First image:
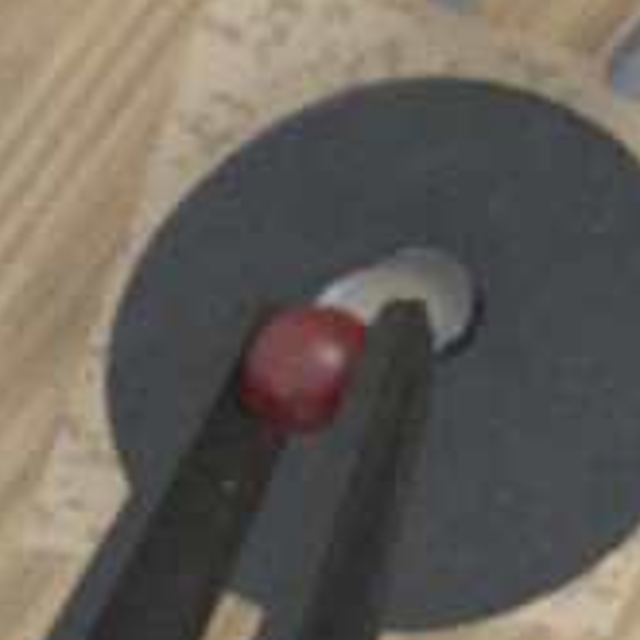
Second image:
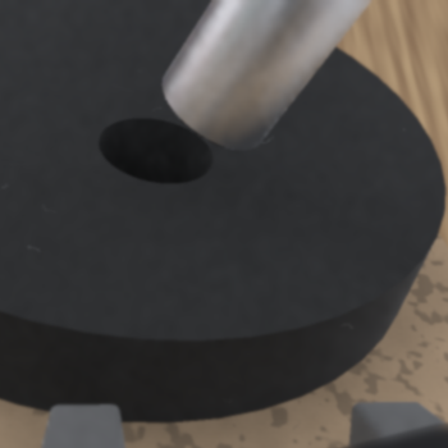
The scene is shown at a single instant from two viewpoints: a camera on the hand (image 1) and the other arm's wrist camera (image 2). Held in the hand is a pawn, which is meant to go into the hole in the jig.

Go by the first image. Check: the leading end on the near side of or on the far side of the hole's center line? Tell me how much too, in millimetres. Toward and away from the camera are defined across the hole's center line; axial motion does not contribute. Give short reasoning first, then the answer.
The first image: leading end at (424, 297), hole at (434, 316)
The second image: leading end at (211, 110), hole at (155, 149)
Let g be the gap along the axis, d the offset away from the first image's camera, and s the offset to the right in the first image
s ≈ -2.2 mm
In the first image it looks -3.0 mm out along the axis: 0.43 g + 0.9 d + 0.01 s = -3.0
In the second image it looks 6.9 mm out along the axis: 0.85 g + 0.45 d - 0.27 s = 6.9
Solving: g = 12.3 mm, d = -9.2 mm
Answer: 9.2 mm to the near side
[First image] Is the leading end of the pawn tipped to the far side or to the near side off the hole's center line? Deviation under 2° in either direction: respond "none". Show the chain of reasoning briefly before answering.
Leading end at (424, 297)
30 mm back along its center line: (352, 343)
If it were straight, that would be at (408, 390)
The difference has a component of 38.1 px to the near side
At about 6.93 px/mm, that's 38.1 / 6.93 = 5.5 mm
Its tail end leans asin(5.5 / 30) = 11° that way, so its leading end points to the far side
Answer: far side
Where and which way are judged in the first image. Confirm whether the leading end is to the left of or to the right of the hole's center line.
left
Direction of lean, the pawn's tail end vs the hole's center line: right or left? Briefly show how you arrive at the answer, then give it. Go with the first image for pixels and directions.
Leading end at (424, 297)
30 mm back along its center line: (352, 343)
If it were straight, that would be at (408, 390)
The difference has a component of 62.9 px left
At about 7.8 px/mm, that's 62.9 / 7.8 = 8.1 mm
Its tail end leans asin(8.1 / 30) = 16° that way, so its leading end points right
Answer: left
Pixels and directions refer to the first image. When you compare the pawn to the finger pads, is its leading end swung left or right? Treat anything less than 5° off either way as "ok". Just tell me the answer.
ok
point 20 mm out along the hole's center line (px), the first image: (426, 370)
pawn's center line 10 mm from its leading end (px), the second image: (251, 54)
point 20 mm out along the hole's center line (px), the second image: (183, 28)
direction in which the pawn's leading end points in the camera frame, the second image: [-0.42, 0.56, 0.71]
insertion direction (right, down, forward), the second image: [-0.12, 0.68, 0.72]
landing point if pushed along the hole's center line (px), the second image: (192, 181)
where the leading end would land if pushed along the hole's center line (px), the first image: (428, 269)
